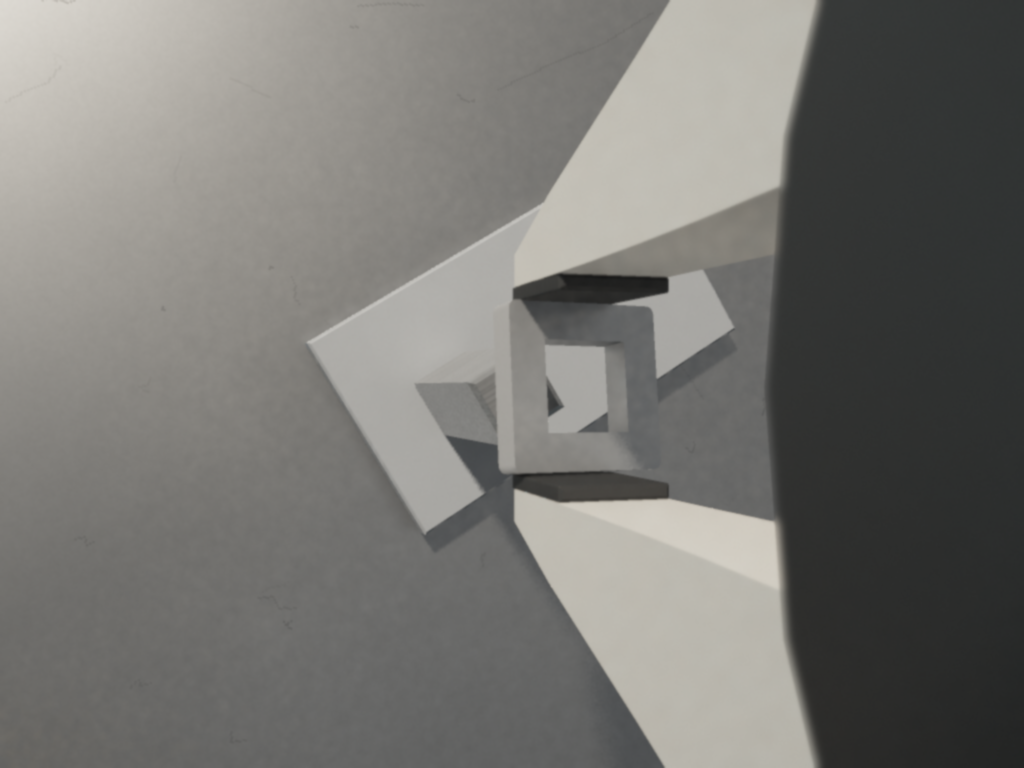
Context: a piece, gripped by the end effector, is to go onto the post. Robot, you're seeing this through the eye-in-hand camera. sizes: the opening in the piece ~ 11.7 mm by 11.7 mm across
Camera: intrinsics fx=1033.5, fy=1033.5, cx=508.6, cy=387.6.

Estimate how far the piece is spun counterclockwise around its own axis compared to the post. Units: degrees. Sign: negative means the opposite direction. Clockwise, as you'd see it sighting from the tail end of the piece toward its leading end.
-31
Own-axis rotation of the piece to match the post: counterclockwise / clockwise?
Counterclockwise
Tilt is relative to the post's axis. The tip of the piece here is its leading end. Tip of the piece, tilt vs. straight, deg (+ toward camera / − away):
10°
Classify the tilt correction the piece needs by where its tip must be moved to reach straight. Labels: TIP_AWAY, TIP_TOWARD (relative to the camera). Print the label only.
TIP_AWAY
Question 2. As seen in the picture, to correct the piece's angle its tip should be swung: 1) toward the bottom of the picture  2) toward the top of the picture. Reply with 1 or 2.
2
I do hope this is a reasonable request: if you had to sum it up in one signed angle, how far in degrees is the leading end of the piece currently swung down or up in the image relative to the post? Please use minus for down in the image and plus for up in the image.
-6°
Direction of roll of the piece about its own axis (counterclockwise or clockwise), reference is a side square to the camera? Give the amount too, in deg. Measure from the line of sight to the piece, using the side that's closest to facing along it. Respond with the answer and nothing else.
Clockwise, 11°
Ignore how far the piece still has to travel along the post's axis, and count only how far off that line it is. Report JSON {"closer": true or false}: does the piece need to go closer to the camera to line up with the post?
{"closer": true}
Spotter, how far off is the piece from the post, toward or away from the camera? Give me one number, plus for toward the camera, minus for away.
-3.7 mm
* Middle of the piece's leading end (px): [568, 390]
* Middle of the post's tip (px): [517, 394]
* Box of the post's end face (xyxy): [475, 351, 559, 438]
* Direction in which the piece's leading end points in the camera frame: [-0.45, 0.11, 0.89]
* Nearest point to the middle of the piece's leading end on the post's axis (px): [541, 395]
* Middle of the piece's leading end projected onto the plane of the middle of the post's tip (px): [543, 390]
